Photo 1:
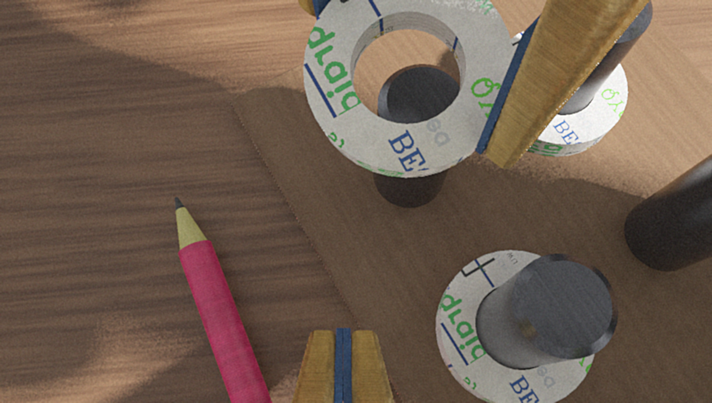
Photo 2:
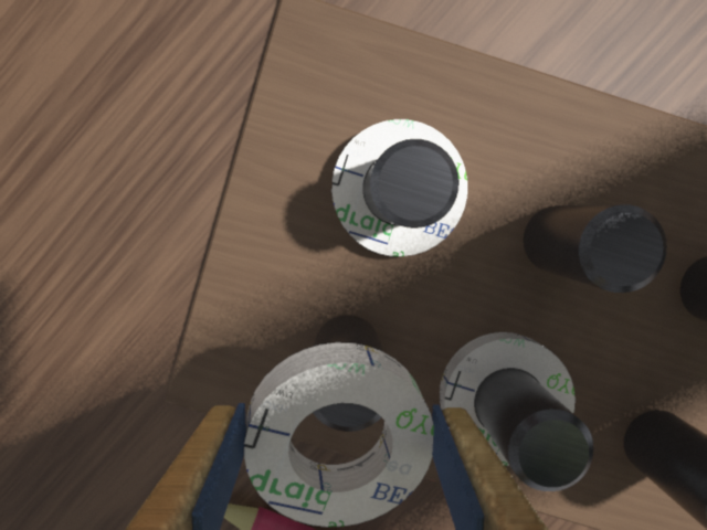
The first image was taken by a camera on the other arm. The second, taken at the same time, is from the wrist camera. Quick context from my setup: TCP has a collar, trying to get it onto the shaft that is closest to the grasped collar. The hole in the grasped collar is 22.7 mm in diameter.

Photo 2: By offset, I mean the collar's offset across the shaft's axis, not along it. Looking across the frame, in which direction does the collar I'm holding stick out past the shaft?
To the left.

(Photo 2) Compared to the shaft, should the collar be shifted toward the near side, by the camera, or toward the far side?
Toward the near side, 4.1 mm.

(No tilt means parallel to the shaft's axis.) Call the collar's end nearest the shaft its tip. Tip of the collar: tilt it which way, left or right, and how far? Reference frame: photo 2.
7° to the right

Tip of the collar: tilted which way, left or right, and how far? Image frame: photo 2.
7° to the left

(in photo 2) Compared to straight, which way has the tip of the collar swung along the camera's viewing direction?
Toward the camera
